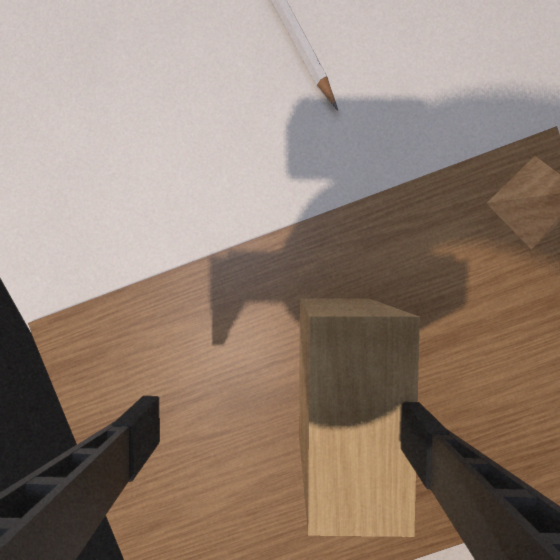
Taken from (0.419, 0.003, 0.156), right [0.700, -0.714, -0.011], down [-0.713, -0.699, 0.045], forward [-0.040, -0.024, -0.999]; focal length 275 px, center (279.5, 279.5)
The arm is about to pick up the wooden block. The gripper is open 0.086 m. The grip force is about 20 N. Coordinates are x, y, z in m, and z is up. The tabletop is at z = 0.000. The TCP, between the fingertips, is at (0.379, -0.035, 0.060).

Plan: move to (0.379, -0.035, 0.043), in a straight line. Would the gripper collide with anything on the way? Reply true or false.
true

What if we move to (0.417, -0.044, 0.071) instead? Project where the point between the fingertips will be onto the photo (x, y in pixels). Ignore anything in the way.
(385, 375)

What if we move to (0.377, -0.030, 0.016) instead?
(272, 370)
